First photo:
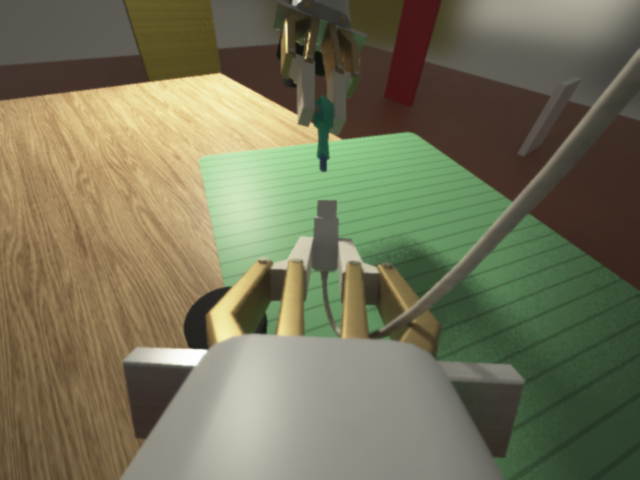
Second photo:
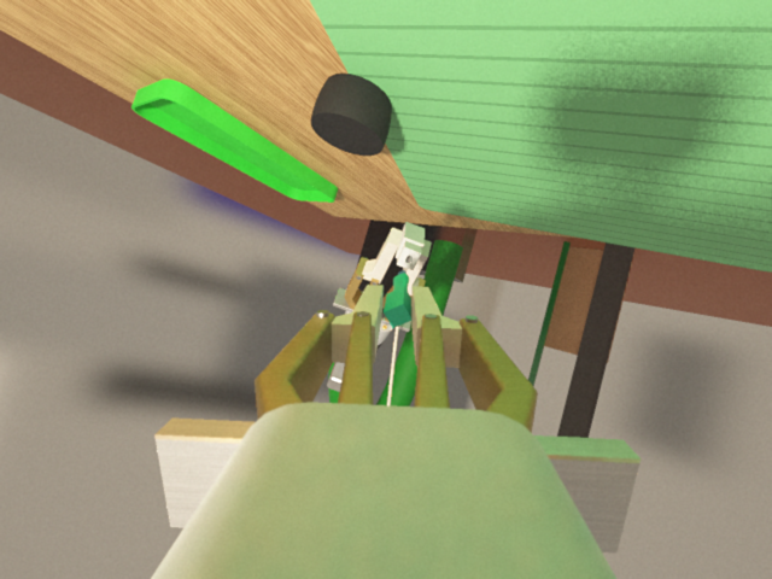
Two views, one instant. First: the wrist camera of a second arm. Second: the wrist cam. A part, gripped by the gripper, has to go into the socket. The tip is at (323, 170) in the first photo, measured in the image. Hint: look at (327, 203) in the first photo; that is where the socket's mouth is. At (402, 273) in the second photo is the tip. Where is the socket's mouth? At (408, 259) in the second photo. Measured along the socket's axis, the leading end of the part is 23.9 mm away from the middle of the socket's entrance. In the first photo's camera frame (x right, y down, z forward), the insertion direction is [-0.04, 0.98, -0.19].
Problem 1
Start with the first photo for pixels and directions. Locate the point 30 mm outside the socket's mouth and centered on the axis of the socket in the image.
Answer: (328, 161)
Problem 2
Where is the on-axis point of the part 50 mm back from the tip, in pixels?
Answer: (323, 112)
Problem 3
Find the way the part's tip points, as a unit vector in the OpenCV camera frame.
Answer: [-0.01, 0.94, -0.33]
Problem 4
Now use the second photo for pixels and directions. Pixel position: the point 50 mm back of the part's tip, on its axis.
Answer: (398, 308)
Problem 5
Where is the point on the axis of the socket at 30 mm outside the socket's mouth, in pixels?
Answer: (406, 280)
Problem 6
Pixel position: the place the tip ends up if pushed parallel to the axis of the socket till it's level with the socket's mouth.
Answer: (404, 257)
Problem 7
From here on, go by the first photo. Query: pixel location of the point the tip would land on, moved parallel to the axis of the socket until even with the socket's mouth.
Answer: (321, 203)
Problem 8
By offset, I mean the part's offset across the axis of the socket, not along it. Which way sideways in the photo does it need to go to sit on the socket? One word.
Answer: right
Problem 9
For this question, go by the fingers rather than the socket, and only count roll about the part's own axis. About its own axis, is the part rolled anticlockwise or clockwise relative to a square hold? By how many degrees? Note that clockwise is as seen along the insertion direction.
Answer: Can't tell exactly from this view: probably between 3° anticlockwise and 40° anticlockwise. A closer look or another angle would help.
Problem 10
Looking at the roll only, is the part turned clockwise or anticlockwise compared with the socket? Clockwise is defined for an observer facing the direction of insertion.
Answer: clockwise
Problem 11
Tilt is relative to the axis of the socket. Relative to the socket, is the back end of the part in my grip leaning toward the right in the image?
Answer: No
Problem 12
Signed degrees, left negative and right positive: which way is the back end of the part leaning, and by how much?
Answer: -2°
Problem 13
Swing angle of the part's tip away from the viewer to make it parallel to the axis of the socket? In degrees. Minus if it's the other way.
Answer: 8
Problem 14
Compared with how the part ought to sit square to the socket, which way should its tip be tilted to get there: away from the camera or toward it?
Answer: Away from the camera
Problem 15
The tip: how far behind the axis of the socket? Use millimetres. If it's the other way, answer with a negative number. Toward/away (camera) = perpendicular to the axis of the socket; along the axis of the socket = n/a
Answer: 0.4
